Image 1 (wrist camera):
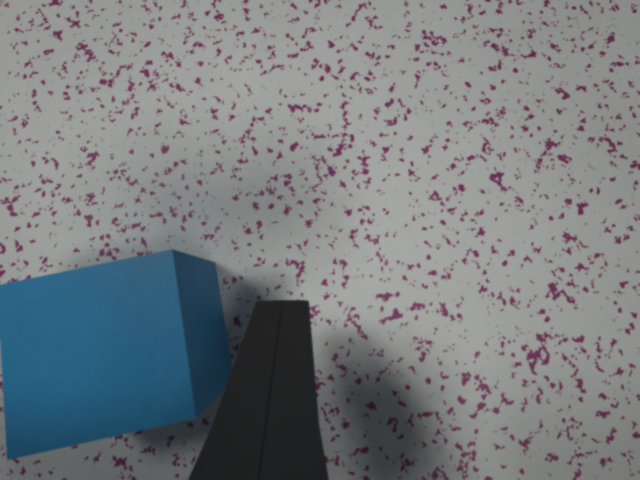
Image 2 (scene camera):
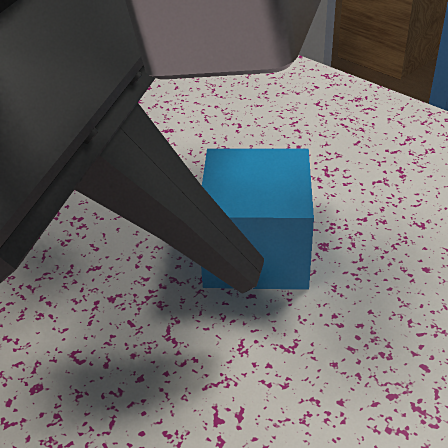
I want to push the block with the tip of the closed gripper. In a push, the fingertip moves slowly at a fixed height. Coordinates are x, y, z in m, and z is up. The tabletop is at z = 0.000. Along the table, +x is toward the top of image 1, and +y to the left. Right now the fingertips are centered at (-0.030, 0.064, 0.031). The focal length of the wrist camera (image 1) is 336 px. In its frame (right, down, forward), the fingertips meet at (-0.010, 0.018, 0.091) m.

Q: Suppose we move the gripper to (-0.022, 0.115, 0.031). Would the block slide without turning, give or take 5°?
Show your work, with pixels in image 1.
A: The push goes from (283, 306) to (100, 279).
In image 1, it goes mostly left.
The center of mass is at (133, 339). Projected to the push's height, it's at (107, 346).
The push's line passes above the center of mass.
Pushing left, above the center of mass, turns it counterclockwise.
Answer: No

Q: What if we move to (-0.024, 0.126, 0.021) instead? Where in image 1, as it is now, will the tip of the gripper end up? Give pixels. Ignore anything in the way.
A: (84, 285)
